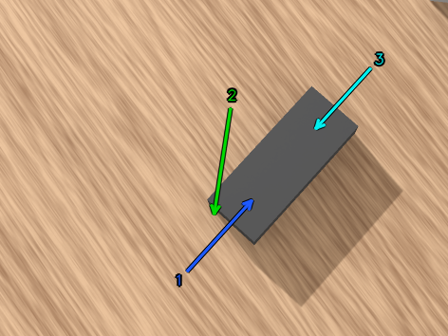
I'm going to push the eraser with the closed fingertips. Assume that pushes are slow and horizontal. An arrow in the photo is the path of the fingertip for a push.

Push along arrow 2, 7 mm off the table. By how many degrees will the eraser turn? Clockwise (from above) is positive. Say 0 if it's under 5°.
-17
